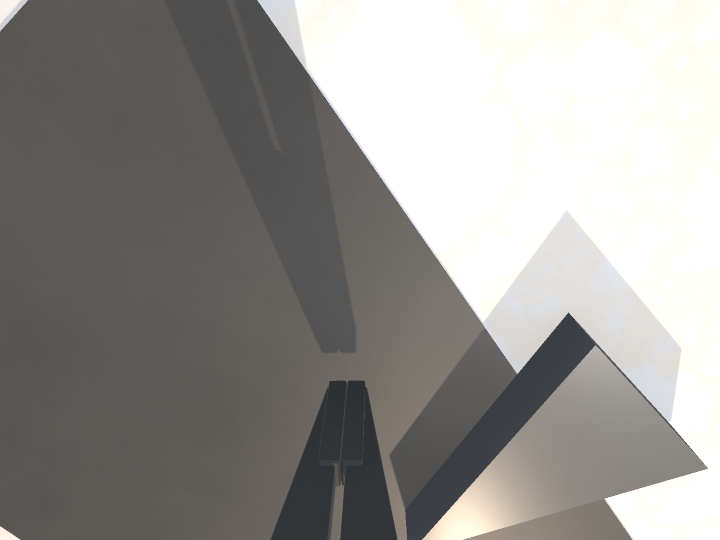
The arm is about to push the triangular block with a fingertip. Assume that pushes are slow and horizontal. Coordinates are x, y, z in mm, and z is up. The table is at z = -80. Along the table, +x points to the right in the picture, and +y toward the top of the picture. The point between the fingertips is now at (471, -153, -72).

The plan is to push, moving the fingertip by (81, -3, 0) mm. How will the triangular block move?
It slides, and turns clockwise by about 40° (seen from above).

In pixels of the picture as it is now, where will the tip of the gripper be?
(612, 403)

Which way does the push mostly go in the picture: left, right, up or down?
right

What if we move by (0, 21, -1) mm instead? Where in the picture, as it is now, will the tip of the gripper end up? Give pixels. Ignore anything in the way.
(347, 330)

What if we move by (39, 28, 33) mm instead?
(527, 391)

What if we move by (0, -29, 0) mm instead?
(348, 461)

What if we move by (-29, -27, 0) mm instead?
(260, 453)

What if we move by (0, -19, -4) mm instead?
(349, 429)
